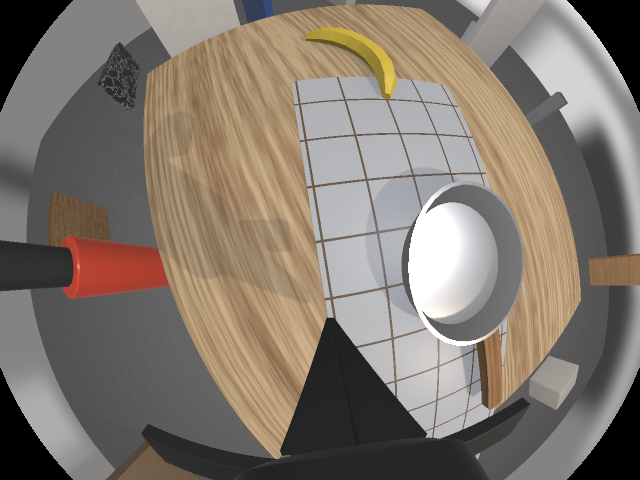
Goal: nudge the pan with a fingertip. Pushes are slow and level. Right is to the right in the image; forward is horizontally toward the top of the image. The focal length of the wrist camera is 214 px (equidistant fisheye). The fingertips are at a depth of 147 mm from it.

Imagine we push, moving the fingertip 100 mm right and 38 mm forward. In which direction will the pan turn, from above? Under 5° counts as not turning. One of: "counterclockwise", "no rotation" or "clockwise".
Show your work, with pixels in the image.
The push goes from [330, 322] to [450, 266].
In the image, it goes mostly right.
The center of mass is at [467, 272]. Projected to the push's height, it's at [474, 273].
The push's line passes above the center of mass.
Pushing right, above the center of mass, turns it clockwise.
Answer: clockwise
